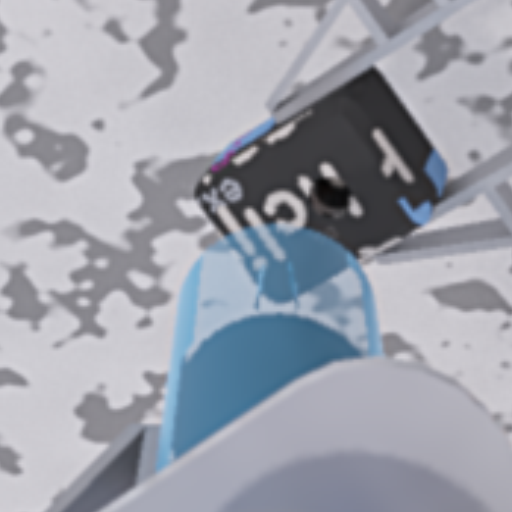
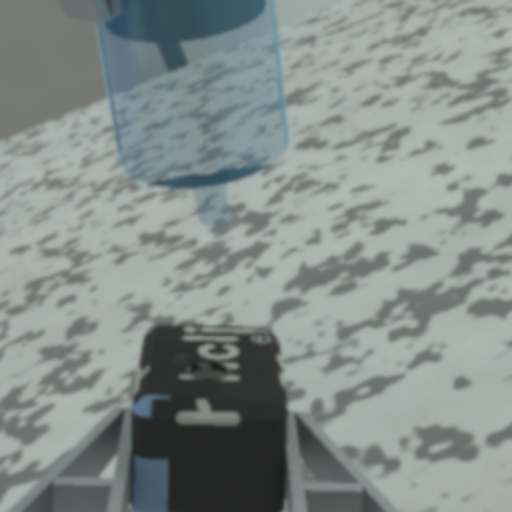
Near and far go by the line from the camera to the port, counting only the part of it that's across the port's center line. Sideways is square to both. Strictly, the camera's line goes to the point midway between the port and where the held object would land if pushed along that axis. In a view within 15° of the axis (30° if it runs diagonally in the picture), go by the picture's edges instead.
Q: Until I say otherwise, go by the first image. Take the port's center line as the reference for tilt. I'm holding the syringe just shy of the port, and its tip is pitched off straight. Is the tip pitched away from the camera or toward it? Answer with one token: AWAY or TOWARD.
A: AWAY

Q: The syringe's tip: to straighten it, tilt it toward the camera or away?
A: Toward, by 8°.

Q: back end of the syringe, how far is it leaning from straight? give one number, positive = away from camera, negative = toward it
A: -8°

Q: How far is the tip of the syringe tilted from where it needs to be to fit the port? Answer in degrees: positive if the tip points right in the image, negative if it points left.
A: -13°

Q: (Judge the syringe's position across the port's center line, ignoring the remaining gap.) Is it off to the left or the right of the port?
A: left

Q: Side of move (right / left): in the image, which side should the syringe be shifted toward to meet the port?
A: Right

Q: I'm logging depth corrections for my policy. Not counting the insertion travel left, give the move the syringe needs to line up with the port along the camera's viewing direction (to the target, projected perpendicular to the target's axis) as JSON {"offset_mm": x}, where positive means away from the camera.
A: {"offset_mm": -1.5}

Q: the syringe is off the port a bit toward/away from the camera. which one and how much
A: away, 1.5 mm

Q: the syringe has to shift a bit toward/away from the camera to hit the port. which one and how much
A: toward, 1.5 mm
